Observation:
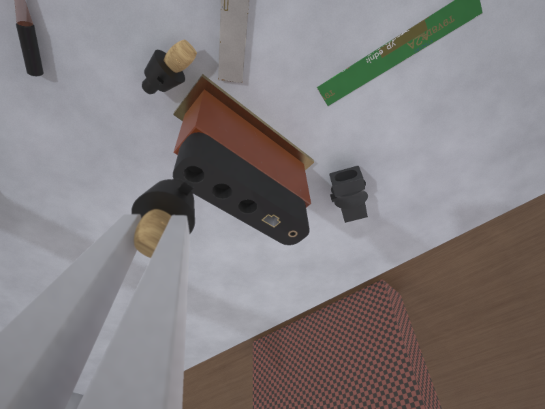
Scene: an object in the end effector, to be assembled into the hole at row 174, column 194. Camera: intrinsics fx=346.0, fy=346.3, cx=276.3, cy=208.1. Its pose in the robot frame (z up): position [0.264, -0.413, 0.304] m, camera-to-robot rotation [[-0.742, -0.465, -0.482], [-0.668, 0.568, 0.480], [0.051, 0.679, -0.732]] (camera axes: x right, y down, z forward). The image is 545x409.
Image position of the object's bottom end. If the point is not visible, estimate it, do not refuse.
[178, 186]

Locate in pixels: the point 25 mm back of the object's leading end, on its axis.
[165, 213]

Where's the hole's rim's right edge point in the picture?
[204, 177]

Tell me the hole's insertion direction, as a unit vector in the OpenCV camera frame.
[-0.05, -0.68, 0.73]

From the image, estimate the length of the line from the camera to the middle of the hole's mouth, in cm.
24.2 cm

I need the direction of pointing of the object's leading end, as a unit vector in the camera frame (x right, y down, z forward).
[0.00, -0.57, 0.82]

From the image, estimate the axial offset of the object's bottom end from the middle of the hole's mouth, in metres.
0.0438

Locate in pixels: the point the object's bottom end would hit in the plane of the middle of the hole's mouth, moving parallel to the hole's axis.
[189, 142]

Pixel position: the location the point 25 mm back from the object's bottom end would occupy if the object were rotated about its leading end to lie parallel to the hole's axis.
[170, 219]

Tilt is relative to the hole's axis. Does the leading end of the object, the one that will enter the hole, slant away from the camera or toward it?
away

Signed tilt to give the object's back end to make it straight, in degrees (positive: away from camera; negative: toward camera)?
+7°

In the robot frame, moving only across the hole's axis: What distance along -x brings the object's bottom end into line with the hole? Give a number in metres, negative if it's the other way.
+0.0162

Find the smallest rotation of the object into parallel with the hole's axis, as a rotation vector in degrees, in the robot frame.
[-4, -8, 0]

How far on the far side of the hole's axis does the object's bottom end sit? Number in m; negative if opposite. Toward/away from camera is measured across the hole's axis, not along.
-0.0245

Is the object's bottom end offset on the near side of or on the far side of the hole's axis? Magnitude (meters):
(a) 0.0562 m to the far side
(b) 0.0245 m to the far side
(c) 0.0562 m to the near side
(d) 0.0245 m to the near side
d

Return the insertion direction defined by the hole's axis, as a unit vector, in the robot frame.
[0.00, 0.00, -1.00]

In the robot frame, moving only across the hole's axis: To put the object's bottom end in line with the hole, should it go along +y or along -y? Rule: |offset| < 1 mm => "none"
+y

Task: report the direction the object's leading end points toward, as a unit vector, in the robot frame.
[-0.14, 0.07, -0.99]
